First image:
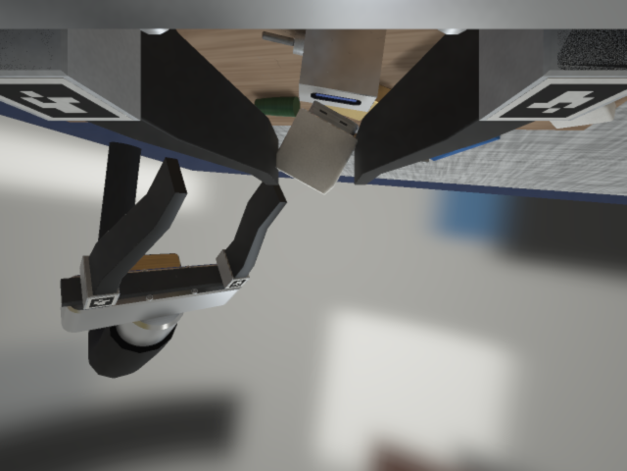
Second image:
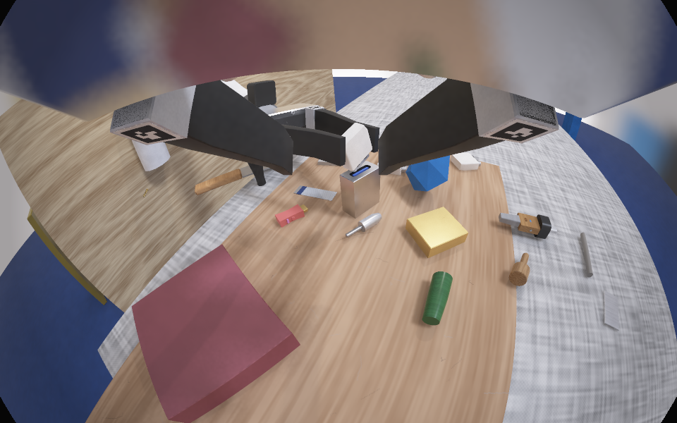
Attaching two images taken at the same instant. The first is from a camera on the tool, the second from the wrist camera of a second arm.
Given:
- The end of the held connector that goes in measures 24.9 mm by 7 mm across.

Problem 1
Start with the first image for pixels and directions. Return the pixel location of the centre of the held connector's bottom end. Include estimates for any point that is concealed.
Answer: (336, 114)
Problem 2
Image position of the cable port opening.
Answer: (335, 99)
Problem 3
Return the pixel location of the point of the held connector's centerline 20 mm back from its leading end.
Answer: (316, 150)
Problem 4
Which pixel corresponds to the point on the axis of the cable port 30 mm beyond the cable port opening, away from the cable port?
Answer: (327, 160)
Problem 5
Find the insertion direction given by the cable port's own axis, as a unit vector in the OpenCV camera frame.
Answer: [0.13, -0.99, -0.02]
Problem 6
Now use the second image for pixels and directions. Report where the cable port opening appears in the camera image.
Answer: (360, 170)
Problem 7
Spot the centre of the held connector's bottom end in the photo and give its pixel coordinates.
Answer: (359, 162)
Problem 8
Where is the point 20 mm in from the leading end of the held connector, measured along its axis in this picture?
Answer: (354, 147)
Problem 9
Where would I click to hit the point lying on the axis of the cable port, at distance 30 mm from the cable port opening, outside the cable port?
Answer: (359, 141)
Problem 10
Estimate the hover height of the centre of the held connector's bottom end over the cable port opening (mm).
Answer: 8
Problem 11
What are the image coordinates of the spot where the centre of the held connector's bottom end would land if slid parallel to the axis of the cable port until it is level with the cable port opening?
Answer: (360, 169)
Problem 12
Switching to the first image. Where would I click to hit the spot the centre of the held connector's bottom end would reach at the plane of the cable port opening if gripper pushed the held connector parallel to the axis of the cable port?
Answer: (338, 98)
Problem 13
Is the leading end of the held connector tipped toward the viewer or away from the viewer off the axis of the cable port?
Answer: Toward
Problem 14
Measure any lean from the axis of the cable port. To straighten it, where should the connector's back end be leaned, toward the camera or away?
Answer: It should be leaned toward the camera.
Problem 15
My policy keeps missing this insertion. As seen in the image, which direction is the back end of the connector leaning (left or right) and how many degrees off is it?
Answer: Left, 21.2 degrees
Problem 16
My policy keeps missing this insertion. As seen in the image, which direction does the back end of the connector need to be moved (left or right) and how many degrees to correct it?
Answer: Right, 21.2 degrees
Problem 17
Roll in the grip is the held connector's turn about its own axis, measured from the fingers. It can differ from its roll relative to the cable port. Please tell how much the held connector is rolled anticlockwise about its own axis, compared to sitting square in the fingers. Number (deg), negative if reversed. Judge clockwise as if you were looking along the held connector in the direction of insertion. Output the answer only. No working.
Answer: 1.3
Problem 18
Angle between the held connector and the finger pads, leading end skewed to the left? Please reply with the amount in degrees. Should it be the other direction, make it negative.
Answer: -28.8
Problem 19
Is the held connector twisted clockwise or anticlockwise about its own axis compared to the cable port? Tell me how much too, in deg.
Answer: 4.0° anticlockwise
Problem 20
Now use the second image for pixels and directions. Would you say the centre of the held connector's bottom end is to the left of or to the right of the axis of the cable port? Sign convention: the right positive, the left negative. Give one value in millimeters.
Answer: 0
